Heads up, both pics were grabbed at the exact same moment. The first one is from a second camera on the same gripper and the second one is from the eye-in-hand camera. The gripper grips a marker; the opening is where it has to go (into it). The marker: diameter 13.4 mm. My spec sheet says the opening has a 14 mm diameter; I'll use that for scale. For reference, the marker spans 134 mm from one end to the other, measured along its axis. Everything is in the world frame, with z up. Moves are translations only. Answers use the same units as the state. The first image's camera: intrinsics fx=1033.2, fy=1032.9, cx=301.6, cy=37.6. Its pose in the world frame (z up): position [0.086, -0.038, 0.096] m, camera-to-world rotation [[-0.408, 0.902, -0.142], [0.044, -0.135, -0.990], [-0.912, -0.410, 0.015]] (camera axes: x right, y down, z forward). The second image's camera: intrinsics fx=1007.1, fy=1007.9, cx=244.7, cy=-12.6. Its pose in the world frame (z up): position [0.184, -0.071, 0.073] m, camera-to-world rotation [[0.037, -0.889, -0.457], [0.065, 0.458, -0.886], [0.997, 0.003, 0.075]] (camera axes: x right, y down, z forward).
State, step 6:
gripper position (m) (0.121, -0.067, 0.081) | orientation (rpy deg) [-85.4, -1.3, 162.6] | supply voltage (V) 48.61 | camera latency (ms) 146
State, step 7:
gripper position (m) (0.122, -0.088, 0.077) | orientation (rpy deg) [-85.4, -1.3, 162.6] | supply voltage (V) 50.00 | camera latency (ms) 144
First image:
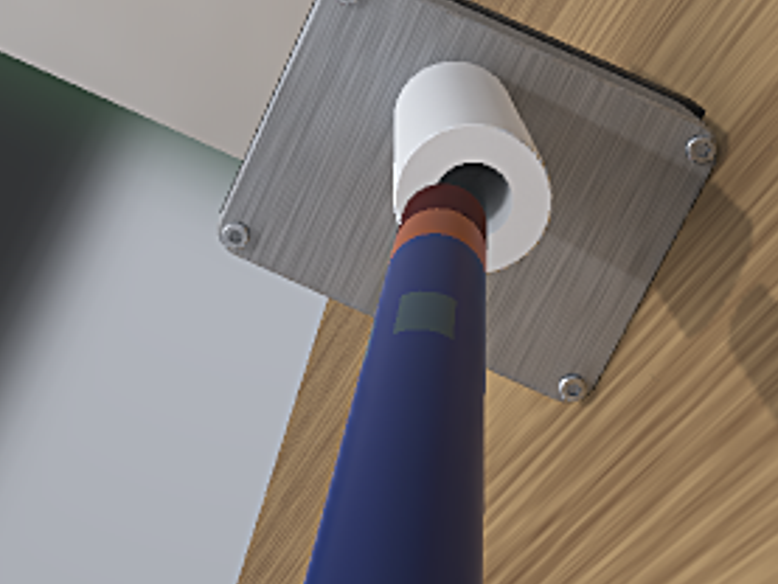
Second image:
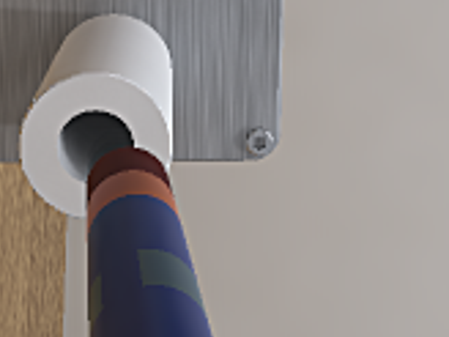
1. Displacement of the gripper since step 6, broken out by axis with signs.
(0.001, -0.021, -0.004)
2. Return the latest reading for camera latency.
144 ms
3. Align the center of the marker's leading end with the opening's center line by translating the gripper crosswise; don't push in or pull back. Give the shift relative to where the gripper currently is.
(0.000, 0.000, -0.007)
